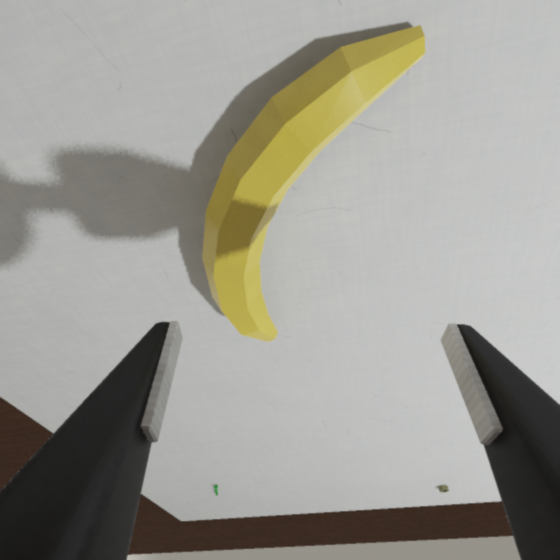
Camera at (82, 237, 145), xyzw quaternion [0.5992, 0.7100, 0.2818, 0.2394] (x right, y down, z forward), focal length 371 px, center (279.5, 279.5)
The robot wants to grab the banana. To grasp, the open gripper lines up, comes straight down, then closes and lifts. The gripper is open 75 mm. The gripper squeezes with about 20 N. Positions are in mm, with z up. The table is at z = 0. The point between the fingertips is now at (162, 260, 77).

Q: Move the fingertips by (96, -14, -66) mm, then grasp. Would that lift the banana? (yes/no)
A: no

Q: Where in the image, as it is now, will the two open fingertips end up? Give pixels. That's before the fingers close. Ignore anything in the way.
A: (181, 341) and (309, 342)

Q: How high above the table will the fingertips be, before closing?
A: 12 mm

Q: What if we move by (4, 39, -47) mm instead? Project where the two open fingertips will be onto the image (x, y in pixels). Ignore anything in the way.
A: (303, 252) and (491, 254)

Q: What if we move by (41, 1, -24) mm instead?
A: (196, 347) and (380, 349)

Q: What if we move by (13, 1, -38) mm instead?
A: (203, 272) and (398, 274)

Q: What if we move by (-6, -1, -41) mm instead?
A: (201, 226) and (413, 228)

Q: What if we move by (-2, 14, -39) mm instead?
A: (242, 245) and (449, 247)

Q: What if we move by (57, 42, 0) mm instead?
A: (288, 429) and (474, 430)
